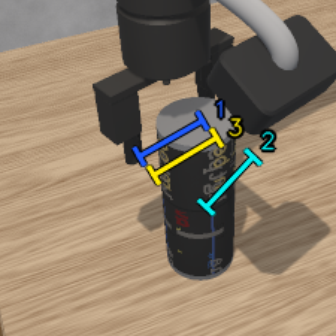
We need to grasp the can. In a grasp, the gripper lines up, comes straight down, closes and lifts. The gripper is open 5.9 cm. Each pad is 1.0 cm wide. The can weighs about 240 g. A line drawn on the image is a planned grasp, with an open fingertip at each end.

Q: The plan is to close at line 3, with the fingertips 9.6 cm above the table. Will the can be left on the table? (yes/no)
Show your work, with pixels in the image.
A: Open fingertips: (153, 175) and (216, 137)
Way in: clear.
The fingers overlap it by 3.8 cm from their tips.
Width at the pads: 5.0 cm
Once gripped, the pads press on it about 15° from head-on.
Weight: about 240 g
Center of mass: (198, 193), 1.2 cm horizontally from the middle of where it's gripped
The pads can hold that.
Answer: no
